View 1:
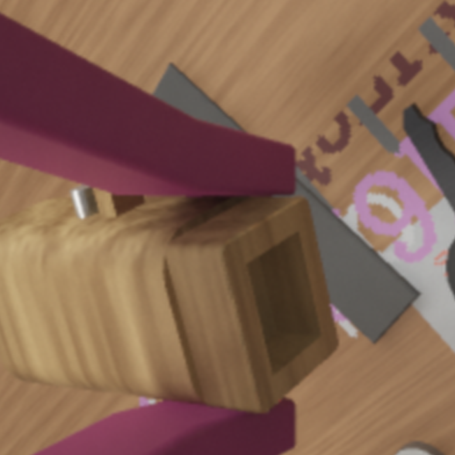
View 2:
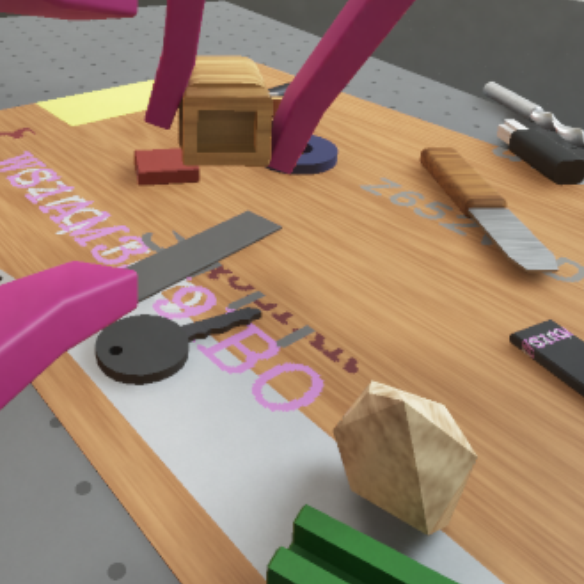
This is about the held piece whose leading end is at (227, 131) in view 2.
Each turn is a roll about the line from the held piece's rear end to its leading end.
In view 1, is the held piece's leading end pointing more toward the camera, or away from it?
toward
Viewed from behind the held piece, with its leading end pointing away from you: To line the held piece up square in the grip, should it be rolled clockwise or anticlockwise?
anticlockwise
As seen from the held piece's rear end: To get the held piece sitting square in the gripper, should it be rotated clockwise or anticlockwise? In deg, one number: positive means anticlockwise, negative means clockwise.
20
